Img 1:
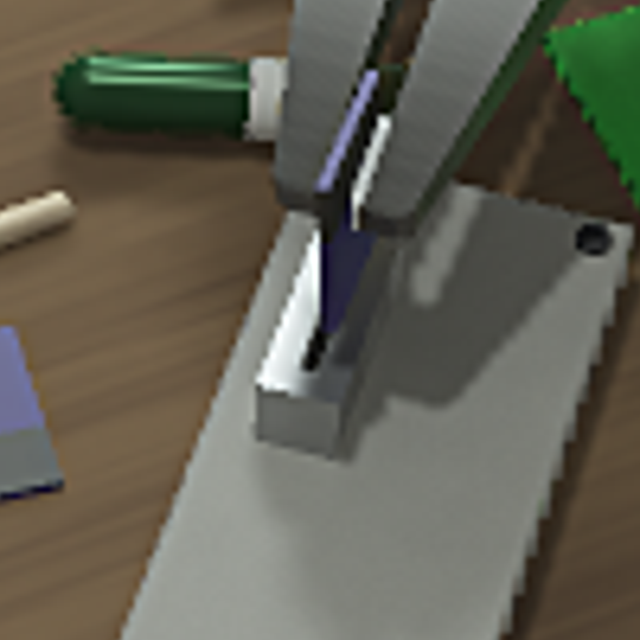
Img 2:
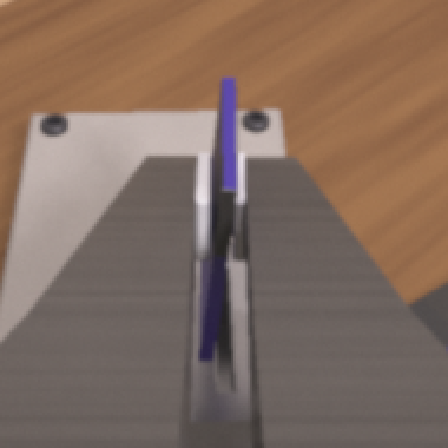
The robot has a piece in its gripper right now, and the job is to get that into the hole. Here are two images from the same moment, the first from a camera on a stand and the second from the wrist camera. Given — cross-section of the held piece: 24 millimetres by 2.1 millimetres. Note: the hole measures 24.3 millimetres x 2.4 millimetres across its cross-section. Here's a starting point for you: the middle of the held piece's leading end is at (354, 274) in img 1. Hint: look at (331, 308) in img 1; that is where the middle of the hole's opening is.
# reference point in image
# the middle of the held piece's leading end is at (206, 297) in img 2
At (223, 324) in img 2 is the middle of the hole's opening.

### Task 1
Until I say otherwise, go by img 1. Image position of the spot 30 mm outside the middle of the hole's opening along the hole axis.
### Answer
(345, 180)
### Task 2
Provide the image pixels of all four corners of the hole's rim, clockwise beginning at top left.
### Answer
(346, 247), (361, 251), (316, 370), (301, 366)
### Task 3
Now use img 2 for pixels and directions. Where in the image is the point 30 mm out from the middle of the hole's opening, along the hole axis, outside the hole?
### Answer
(223, 174)
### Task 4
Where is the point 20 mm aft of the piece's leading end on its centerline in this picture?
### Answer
(220, 196)
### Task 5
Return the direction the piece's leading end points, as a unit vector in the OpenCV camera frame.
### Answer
[-0.10, 0.86, 0.50]
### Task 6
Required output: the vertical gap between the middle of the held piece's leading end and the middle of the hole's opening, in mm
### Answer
7
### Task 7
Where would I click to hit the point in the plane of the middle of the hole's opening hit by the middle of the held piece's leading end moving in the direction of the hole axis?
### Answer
(206, 332)
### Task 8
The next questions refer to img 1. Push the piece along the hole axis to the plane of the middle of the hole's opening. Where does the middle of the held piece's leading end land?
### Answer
(350, 305)
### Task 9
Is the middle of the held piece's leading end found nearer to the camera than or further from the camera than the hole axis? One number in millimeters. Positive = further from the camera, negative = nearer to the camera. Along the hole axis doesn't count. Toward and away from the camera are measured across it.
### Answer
1
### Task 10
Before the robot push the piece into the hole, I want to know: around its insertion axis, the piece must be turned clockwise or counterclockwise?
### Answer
Counterclockwise
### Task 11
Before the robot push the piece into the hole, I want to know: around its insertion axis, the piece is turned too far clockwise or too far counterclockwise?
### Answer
Too far clockwise
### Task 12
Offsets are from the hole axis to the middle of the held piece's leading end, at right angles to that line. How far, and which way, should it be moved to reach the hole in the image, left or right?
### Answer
3 mm left
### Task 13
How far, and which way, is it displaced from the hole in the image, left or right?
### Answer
3 mm right
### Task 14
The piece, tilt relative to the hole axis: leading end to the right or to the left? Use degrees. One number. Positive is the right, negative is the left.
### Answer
6
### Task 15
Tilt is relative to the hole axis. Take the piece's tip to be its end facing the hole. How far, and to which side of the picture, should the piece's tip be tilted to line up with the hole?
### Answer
6° to the left
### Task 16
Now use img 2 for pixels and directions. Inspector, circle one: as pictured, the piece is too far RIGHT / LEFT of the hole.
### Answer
Left
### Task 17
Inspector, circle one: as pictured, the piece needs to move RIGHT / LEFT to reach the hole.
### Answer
Right
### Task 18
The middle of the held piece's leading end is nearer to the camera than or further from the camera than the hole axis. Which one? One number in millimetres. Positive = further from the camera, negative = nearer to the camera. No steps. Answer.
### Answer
-2
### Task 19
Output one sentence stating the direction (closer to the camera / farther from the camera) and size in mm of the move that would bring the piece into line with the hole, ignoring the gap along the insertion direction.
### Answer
Move it 2 mm farther from the camera.
